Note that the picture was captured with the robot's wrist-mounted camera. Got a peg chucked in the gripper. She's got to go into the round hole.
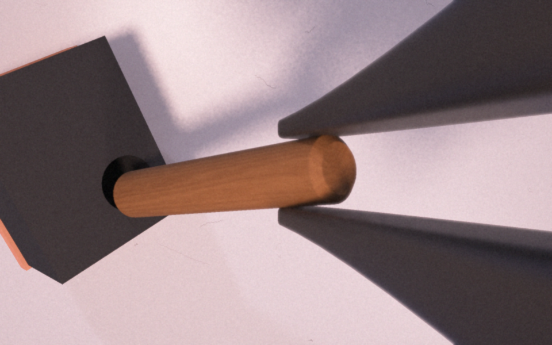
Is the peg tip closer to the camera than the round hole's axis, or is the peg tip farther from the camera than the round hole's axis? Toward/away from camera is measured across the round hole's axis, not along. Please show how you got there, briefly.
Tip at [132, 194], round hole at [128, 183]
Gap along the axis ≈ 1.9 mm
Pushed straight in, it lands at [129, 194]
Its miss has a component of 2.2 px farther from the camera
Scale that way ≈ 2.74 px/mm
Offset = 2.2 / 2.74 = 0.8 mm
Final answer: Farther
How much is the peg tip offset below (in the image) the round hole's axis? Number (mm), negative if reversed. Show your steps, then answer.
Tip at [132, 194], round hole at [128, 183]
Gap along the axis ≈ 1.9 mm
Pushed straight in, it lands at [129, 194]
Its miss has a component of 10.8 px down in the image
Scale that way ≈ 2.91 px/mm
Offset = 10.8 / 2.91 = 3.7 mm
Final answer: 3.7
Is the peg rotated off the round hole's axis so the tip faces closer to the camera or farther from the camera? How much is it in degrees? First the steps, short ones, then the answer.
Tip at [132, 194]
50 mm back along its center line: [222, 183]
If it were straight, that would be at [210, 204]
The difference has a component of 10.1 px farther from the camera
At about 3.09 px/mm, that's 10.1 / 3.09 = 3.3 mm
Its tail end leans asin(3.3 / 50) = 4° that way, so its tip points closer to the camera
Final answer: Closer, 4°
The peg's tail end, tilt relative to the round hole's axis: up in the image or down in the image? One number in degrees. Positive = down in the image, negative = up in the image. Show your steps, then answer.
Tip at [132, 194]
50 mm back along its center line: [222, 183]
If it were straight, that would be at [210, 204]
The difference has a component of 22.7 px up in the image
At about 3.67 px/mm, that's 22.7 / 3.67 = 6.2 mm
Its tail end leans asin(6.2 / 50) = 7° that way, so its tip points down in the image
Final answer: -7
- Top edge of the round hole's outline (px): [132, 155]
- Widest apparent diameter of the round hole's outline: 56 px
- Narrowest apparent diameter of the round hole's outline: 53 px
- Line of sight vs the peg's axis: 29°
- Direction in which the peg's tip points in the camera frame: [-0.69, 0.09, 0.72]
